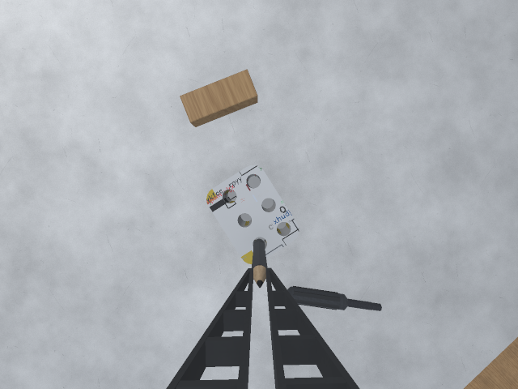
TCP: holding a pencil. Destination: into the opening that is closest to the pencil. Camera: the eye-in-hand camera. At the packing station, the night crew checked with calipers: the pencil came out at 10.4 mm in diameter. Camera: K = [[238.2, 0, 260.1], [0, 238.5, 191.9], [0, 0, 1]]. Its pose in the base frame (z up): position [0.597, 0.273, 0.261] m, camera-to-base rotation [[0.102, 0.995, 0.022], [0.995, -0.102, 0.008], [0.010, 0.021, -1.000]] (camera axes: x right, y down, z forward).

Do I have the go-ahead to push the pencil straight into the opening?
No. Swing the pencil's rear end 3° toward the bottom of the picture, pivoting on its leading end. Then slide it straight in.
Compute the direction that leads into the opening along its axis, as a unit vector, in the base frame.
[0.00, 0.00, -1.00]
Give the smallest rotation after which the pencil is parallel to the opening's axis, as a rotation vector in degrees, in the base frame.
[0, 3, 0]
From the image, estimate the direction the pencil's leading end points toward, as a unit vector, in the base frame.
[0.05, 0.00, -1.00]
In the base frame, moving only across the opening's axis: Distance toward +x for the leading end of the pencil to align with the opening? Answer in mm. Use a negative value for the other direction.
0.6
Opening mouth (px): (259, 244)
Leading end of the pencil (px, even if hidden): (259, 244)
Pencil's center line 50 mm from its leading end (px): (259, 257)
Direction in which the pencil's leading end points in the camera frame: [-0.01, 0.03, 1.00]
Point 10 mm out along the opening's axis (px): (260, 246)
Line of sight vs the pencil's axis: 11°
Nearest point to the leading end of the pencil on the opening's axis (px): (259, 244)
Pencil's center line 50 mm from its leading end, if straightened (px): (259, 261)
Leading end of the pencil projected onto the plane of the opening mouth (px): (259, 243)
